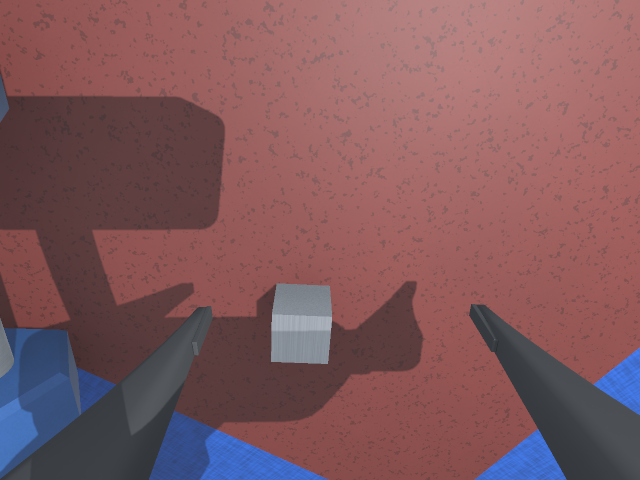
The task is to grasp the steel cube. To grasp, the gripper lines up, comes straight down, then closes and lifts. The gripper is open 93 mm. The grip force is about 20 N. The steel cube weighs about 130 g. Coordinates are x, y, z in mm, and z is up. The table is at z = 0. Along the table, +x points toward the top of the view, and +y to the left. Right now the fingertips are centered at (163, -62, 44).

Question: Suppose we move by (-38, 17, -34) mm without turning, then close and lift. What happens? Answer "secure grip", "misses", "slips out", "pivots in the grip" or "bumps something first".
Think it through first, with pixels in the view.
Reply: Open fingertips: (202, 337) and (397, 335)
Their height above the table: 10 mm
Way in: clear.
The fingers overlap it by 15 mm from their tips.
Width at the pads: 25 mm
Once gripped, the pads press on it head-on.
Weight: about 130 g
Center of mass: (301, 322), 11 mm horizontally from the middle of where it's gripped
The pads can hold that.
Answer: secure grip

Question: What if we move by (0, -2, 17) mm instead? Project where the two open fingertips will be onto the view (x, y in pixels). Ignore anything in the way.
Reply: (206, 342) and (494, 339)
